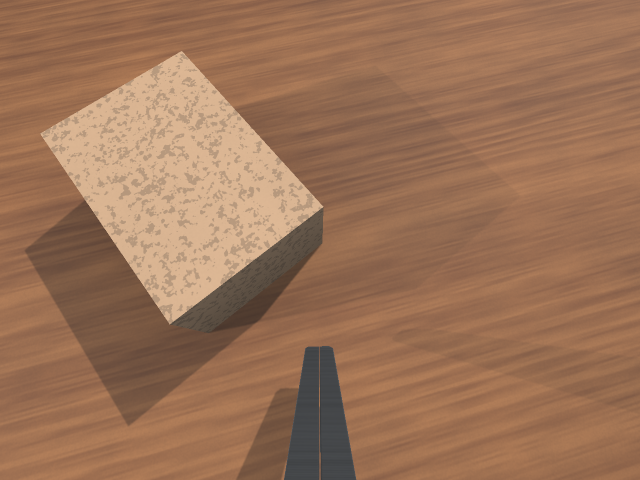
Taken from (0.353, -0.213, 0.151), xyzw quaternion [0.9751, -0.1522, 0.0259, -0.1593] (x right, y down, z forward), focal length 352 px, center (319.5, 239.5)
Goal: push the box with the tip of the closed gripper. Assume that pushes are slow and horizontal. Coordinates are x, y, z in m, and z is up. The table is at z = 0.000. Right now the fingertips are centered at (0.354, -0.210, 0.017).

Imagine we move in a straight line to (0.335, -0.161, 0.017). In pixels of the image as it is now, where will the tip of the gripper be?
(235, 243)

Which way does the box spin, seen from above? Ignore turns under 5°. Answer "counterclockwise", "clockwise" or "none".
none
